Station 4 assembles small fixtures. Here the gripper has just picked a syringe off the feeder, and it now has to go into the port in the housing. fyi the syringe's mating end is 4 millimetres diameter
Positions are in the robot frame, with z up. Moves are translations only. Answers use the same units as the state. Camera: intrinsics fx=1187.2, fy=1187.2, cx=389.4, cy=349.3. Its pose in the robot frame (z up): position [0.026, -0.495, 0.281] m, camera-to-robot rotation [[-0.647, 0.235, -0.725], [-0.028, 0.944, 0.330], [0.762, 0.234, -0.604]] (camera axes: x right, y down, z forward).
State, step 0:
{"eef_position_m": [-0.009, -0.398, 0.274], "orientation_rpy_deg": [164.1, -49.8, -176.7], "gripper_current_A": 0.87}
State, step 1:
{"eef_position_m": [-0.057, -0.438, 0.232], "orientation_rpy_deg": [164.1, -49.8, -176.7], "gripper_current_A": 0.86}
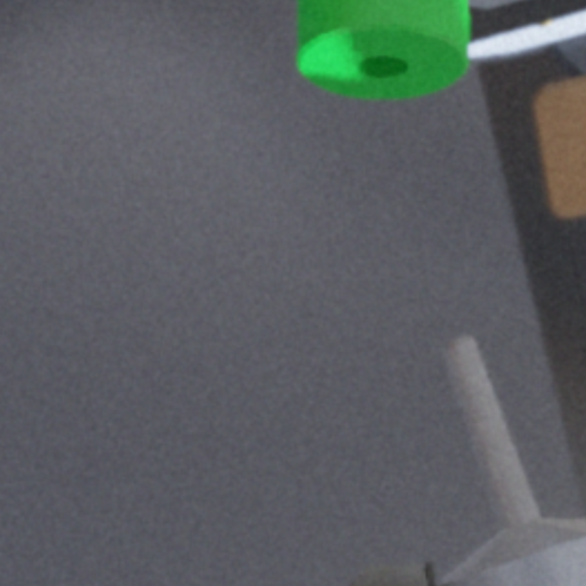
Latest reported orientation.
[164.1, -49.8, -176.7]

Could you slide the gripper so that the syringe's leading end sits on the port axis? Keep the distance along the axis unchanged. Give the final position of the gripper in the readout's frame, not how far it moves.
[-0.054, -0.436, 0.225]
